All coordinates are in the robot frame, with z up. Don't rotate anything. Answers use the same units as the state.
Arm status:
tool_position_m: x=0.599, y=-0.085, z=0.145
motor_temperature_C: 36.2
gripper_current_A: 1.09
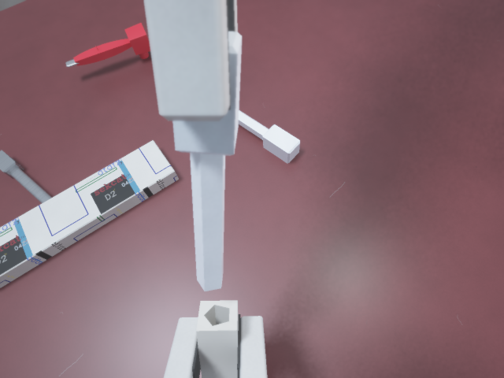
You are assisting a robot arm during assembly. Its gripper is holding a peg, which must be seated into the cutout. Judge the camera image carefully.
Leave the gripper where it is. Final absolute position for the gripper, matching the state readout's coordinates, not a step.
x=0.599, y=-0.085, z=0.145
